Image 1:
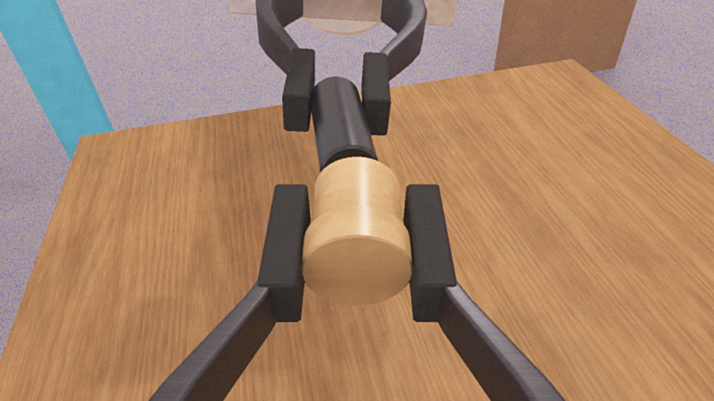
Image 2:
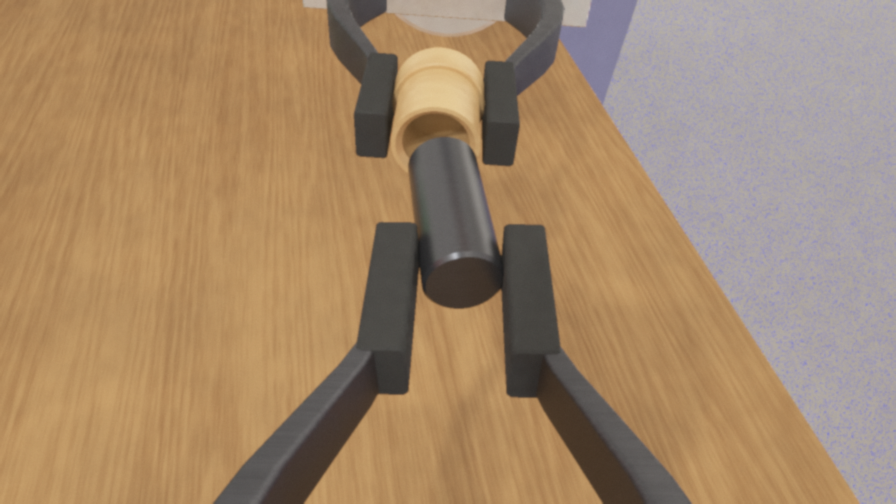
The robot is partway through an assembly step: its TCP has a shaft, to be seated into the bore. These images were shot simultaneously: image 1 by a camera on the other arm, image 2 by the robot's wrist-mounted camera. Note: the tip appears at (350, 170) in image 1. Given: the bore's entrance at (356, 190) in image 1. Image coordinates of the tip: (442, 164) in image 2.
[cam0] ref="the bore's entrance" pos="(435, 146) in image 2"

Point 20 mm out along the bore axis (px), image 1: (356, 147)
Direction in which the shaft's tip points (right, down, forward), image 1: [0.15, 0.67, -0.72]
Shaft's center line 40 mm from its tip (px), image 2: (462, 277)
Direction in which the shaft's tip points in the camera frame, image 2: [-0.12, -0.71, 0.70]
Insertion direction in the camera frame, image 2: [0.03, -0.70, 0.71]
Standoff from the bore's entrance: 8 mm
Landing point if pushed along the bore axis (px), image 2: (443, 145)
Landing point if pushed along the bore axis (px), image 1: (349, 189)
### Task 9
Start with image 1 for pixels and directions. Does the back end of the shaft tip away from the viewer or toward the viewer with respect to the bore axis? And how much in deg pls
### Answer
0°
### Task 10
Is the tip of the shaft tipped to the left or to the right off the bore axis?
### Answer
Right
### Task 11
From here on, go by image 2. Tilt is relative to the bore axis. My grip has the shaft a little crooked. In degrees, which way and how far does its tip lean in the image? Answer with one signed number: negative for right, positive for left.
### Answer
8°
